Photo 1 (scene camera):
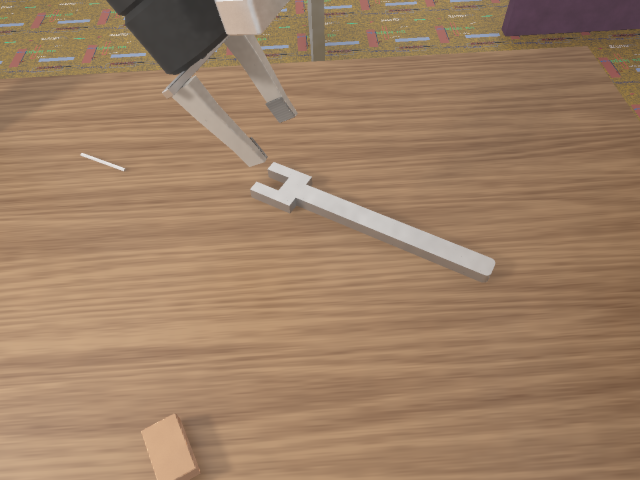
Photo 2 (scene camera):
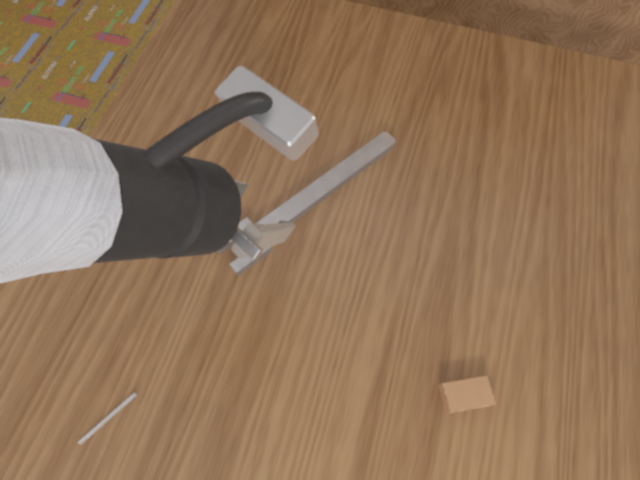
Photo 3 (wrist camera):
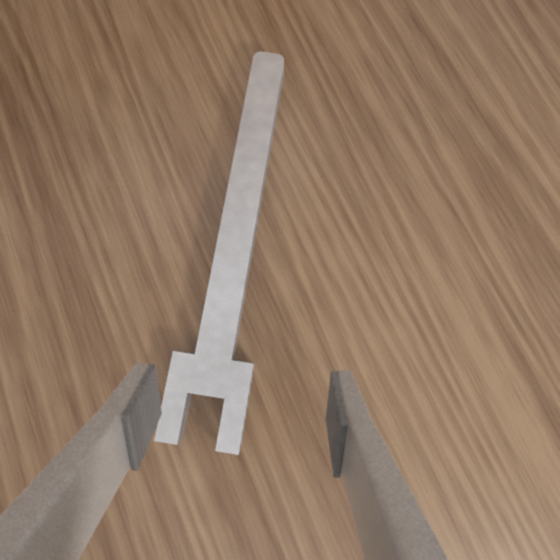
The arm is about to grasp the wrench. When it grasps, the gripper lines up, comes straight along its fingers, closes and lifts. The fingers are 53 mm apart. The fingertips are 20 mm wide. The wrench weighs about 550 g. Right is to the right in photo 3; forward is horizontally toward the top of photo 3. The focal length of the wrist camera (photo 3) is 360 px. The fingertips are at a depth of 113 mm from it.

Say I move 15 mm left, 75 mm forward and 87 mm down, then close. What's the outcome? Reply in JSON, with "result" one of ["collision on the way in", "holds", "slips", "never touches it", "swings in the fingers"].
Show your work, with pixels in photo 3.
Open fingertips: (188, 243) and (278, 246)
Their height above the table: 12 mm
Way in: clear.
The fingers overlap it by 7 mm from their tips.
Width at the pads: 21 mm
Once gripped, the pads press on it about 10° from head-on.
Weight: about 550 g
Center of mass: (234, 249)
The pads can hold that.
Answer: {"result": "holds"}
